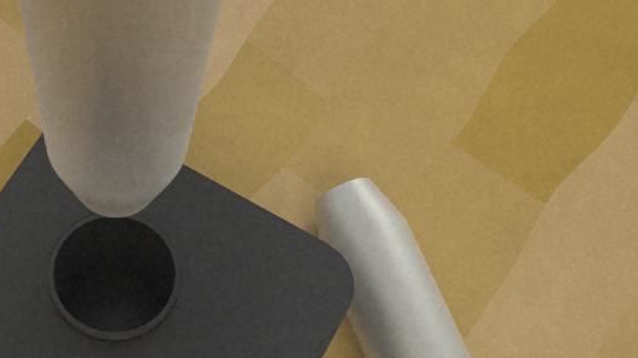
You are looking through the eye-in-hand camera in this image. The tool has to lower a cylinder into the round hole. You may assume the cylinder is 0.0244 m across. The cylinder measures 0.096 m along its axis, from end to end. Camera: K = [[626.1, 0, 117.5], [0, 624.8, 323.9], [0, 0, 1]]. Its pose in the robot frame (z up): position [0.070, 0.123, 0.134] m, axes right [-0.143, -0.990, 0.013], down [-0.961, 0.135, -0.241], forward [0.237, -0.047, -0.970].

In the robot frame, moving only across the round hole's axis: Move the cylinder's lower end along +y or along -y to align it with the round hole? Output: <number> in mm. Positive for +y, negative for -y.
2
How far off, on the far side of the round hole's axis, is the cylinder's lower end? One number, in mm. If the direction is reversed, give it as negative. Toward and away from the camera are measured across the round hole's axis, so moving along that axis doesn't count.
12
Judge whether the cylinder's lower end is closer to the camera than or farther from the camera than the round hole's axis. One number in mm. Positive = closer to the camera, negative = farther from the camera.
-12
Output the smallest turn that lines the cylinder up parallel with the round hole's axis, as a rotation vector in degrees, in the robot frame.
[0, 0, 0]
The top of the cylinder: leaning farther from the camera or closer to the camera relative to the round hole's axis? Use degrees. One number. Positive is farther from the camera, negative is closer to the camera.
0
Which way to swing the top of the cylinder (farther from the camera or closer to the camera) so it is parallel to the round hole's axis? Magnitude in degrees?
0°
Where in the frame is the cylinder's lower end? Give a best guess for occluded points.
[115, 178]
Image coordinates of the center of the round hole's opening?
[114, 272]
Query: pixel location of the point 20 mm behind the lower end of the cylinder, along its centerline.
[117, 120]
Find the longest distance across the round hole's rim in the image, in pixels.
122
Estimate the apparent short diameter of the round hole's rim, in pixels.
115
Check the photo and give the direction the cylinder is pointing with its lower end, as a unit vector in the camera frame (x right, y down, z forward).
[-0.01, 0.24, 0.97]
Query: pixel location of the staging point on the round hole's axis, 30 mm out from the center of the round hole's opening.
[115, 218]
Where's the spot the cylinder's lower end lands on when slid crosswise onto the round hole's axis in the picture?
[115, 234]
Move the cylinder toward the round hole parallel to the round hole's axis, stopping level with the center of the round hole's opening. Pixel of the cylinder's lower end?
[114, 223]
